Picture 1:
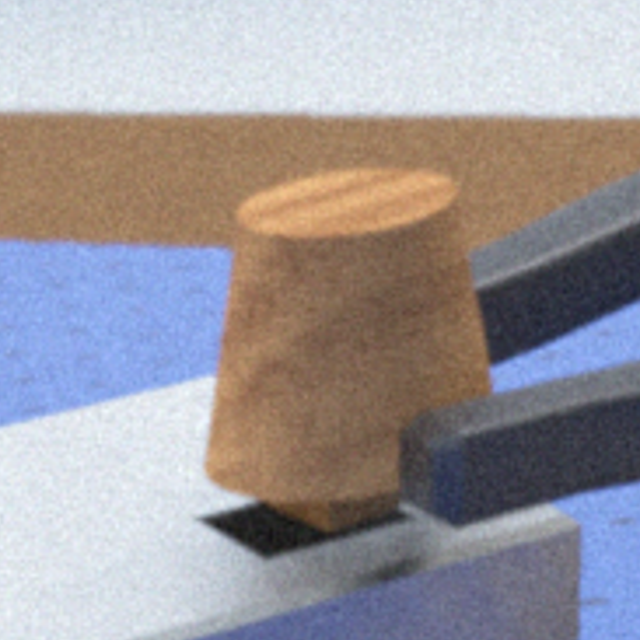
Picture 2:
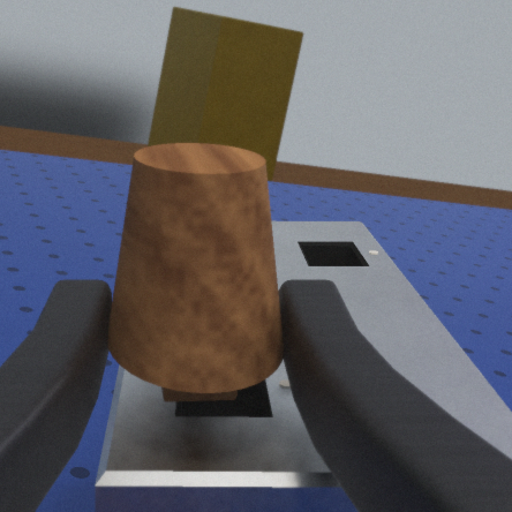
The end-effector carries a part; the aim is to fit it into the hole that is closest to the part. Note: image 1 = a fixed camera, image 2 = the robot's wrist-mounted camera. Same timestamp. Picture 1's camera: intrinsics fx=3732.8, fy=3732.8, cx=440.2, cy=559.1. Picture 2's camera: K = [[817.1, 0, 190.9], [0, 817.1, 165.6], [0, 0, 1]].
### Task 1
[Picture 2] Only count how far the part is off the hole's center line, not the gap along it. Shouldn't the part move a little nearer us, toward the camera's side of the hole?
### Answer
No

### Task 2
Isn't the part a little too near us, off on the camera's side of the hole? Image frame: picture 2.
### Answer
Yes

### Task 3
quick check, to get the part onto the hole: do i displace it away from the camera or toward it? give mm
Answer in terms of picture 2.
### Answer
away from the camera, 3.3 mm

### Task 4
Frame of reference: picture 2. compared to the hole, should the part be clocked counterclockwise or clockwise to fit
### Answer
clockwise

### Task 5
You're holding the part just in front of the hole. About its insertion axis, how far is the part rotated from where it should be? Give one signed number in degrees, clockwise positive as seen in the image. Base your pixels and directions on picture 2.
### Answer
-7°

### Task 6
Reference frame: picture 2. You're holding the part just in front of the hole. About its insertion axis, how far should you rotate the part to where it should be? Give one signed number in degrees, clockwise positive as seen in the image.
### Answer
+7°

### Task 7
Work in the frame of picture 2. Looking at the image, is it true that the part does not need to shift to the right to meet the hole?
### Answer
No

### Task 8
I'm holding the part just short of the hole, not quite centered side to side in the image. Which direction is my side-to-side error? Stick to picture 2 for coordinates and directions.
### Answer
Leftward.

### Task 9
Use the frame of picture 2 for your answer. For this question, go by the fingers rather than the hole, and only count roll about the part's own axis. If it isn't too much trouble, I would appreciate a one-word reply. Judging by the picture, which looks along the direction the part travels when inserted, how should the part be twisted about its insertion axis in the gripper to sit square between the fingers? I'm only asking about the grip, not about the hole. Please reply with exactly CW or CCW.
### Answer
CW

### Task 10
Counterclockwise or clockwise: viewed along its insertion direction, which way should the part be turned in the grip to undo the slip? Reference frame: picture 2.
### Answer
It should be turned clockwise in the grip.
